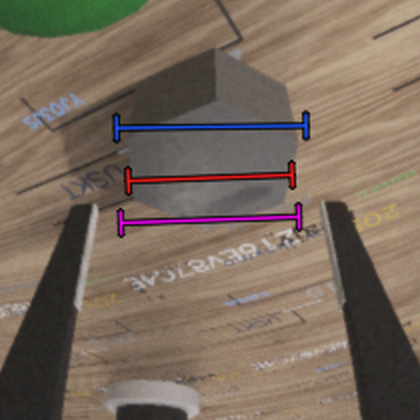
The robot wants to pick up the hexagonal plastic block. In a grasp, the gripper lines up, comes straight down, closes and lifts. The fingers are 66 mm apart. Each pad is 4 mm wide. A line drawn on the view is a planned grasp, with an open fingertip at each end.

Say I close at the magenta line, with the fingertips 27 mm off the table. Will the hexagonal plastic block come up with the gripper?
No
